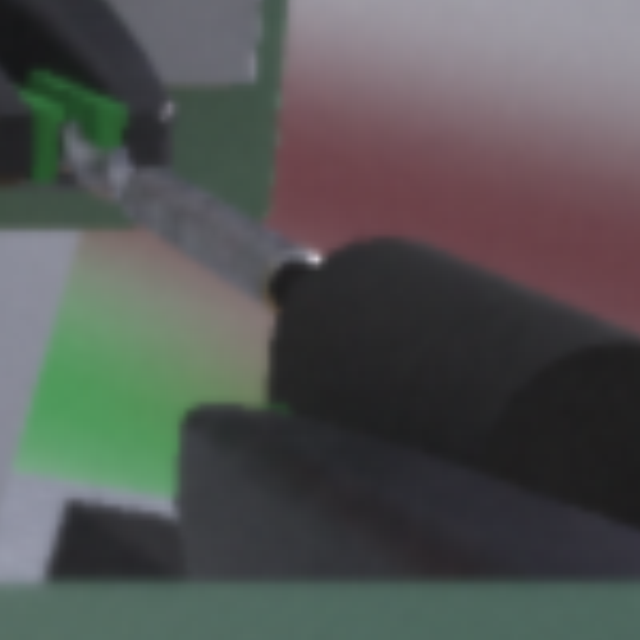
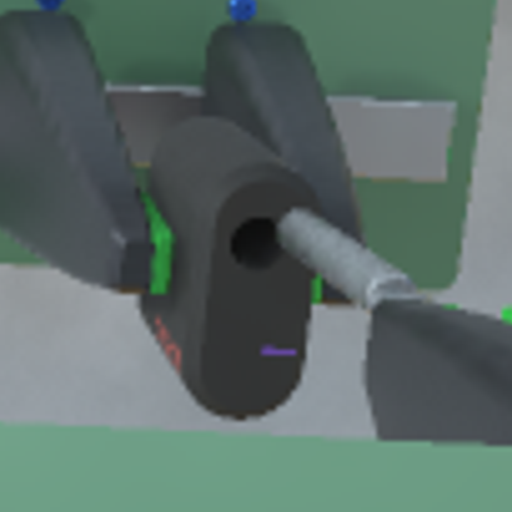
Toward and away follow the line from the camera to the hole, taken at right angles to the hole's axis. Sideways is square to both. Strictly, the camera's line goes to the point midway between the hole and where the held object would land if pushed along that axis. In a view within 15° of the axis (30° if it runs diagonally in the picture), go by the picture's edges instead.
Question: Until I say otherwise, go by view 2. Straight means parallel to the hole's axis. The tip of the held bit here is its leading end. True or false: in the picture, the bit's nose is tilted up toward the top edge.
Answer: False
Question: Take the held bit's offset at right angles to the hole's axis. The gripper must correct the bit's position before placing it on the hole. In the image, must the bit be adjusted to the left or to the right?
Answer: To the left
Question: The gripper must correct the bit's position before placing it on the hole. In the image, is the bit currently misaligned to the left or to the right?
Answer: To the right
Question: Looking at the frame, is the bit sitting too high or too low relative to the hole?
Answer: Too high
